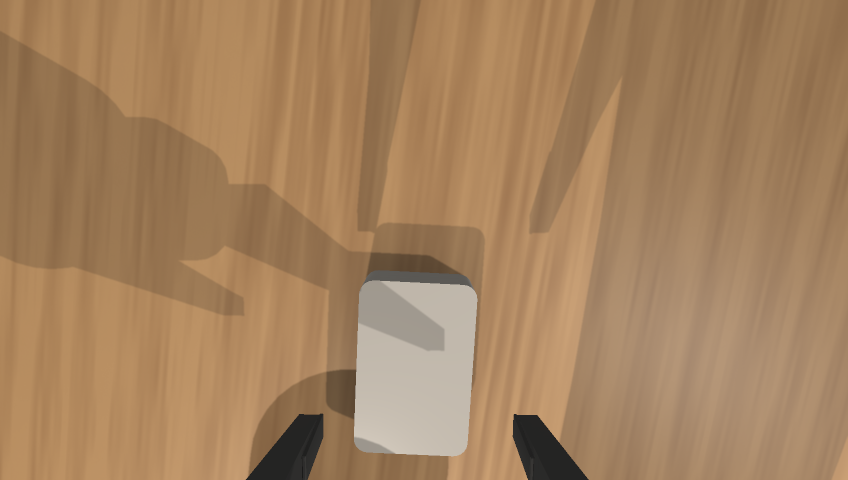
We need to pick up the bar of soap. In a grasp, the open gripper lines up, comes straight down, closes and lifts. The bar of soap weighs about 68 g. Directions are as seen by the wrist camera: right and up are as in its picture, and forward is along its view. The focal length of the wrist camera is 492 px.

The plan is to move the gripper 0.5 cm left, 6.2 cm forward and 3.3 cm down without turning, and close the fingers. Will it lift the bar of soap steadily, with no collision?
No.

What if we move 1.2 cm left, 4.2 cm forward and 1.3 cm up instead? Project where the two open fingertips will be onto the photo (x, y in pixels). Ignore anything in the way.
(315, 356) and (467, 356)

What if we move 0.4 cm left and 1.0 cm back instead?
(304, 435) and (505, 436)

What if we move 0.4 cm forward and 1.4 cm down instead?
(325, 459) and (510, 459)
